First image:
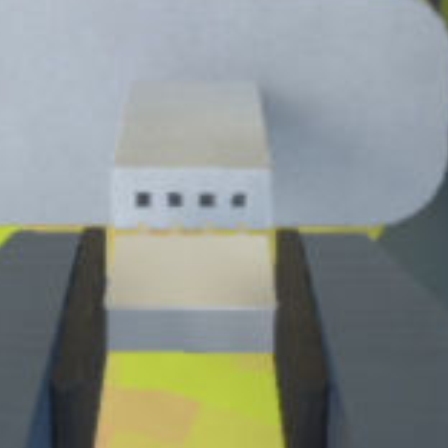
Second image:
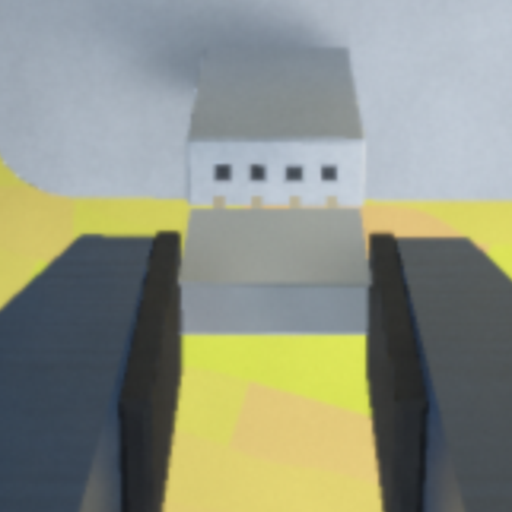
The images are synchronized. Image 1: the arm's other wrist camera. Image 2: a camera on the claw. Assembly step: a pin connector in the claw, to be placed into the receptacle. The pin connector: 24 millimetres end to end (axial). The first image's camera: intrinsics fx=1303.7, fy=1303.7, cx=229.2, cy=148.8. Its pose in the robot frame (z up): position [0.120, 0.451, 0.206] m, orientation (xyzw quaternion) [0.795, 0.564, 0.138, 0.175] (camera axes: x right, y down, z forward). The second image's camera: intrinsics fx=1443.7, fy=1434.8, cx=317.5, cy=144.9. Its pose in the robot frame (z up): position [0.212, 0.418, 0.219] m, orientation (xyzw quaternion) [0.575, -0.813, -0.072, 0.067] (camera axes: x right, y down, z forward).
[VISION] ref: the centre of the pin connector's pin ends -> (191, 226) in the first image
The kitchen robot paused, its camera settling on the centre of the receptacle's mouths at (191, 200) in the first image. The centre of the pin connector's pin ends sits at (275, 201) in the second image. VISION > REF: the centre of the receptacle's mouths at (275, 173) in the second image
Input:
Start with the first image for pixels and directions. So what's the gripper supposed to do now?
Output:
It's lined up and straight, so slide it straight in.
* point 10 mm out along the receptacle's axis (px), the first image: (191, 234)
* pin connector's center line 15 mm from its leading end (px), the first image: (190, 286)
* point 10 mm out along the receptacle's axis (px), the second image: (275, 209)
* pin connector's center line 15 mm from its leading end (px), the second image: (275, 263)
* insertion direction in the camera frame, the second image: [-0.02, -0.32, 0.95]
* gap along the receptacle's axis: 7.7 mm
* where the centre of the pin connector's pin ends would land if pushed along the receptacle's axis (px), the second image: (275, 173)
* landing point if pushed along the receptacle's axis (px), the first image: (191, 200)
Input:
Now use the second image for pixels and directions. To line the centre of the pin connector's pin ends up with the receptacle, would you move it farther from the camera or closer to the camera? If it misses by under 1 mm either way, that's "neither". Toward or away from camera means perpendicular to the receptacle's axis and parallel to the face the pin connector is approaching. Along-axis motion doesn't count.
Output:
neither
